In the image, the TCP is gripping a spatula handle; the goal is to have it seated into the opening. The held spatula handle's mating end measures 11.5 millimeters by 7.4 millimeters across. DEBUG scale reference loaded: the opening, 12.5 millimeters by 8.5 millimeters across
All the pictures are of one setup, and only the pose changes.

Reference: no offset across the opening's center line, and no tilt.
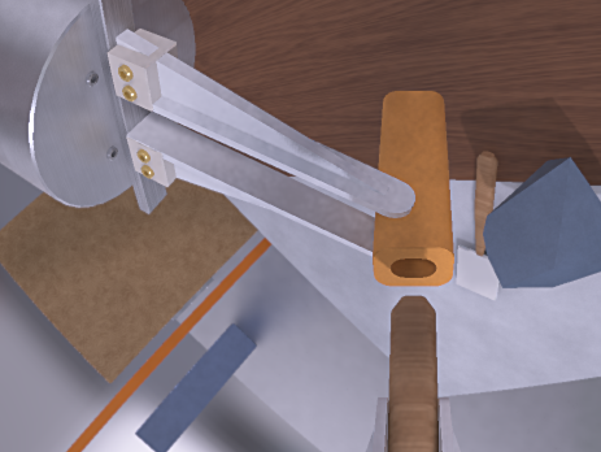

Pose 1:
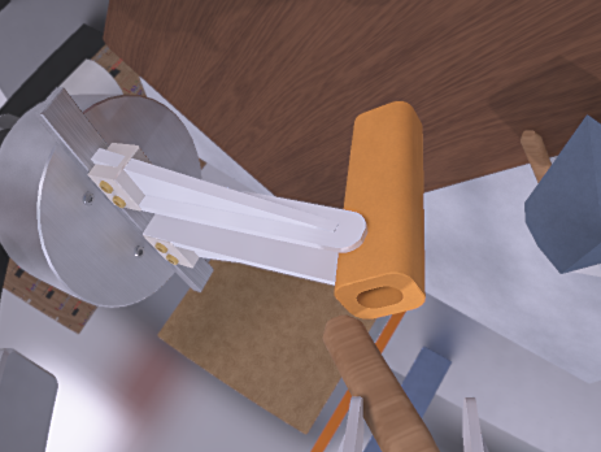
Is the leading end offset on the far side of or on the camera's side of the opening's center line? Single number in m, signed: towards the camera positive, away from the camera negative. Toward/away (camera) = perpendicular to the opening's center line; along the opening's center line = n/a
-0.0074
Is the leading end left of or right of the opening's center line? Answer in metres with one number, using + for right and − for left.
-0.0106
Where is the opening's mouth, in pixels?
[379, 297]
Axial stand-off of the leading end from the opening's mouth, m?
0.0040 m

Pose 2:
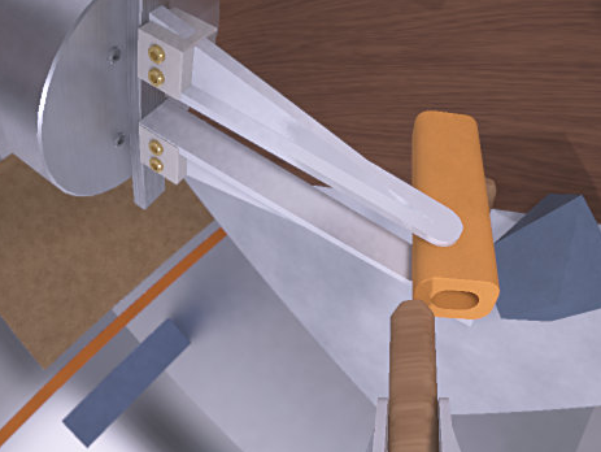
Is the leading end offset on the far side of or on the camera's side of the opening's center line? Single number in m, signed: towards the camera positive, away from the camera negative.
-0.0011
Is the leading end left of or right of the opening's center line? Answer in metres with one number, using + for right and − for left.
-0.0113
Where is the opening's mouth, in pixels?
[455, 300]
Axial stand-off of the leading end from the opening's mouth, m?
0.0003 m

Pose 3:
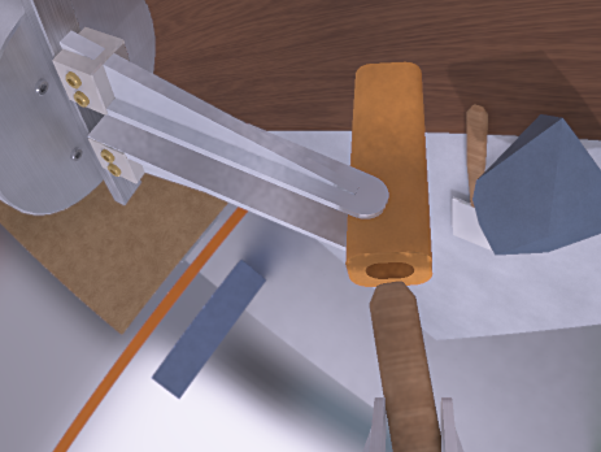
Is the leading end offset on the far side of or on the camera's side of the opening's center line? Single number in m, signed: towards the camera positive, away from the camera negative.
0.0041
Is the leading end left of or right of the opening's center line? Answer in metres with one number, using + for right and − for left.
0.0000
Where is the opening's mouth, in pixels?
[389, 270]
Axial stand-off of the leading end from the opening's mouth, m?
0.0062 m

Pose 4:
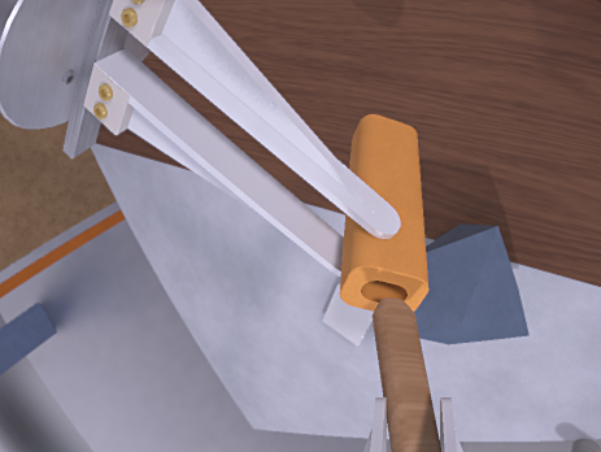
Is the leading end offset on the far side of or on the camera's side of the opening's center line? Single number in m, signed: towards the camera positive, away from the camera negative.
-0.0004
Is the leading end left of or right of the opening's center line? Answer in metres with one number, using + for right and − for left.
0.0019
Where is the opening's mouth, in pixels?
[384, 293]
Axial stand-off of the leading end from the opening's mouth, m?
0.0032 m

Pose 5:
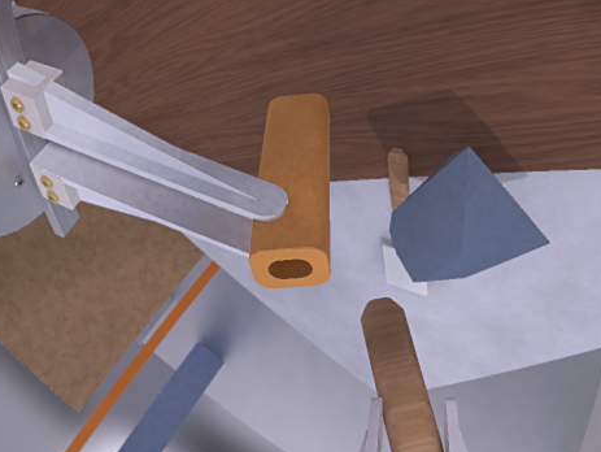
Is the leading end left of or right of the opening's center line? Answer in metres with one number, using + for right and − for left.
0.0235
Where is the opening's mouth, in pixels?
[290, 269]
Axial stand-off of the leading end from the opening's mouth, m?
0.0133 m

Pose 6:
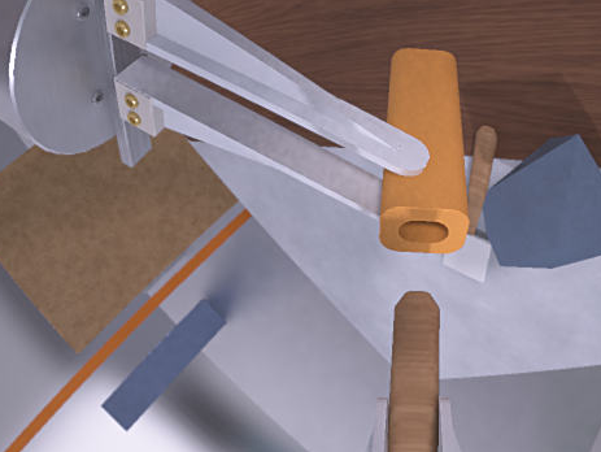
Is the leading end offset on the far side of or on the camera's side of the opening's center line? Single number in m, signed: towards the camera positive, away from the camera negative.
-0.0129
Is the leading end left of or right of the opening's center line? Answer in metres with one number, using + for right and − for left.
-0.0015
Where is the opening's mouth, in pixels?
[423, 232]
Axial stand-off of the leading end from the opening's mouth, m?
0.0102 m

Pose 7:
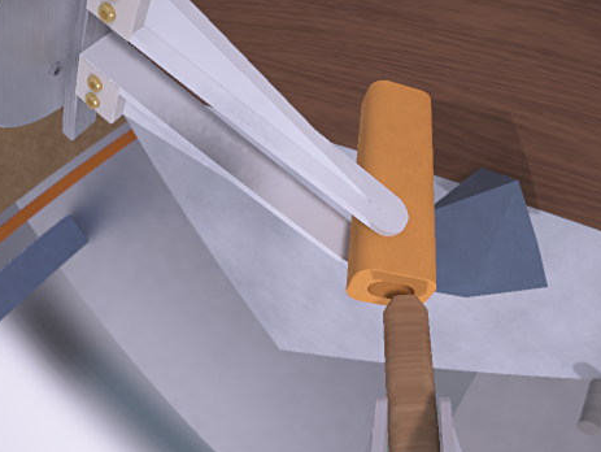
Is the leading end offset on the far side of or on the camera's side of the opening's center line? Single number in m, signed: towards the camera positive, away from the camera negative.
-0.0011
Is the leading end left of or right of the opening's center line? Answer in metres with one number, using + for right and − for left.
0.0036
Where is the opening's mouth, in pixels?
[390, 291]
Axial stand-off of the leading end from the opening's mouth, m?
0.0019 m
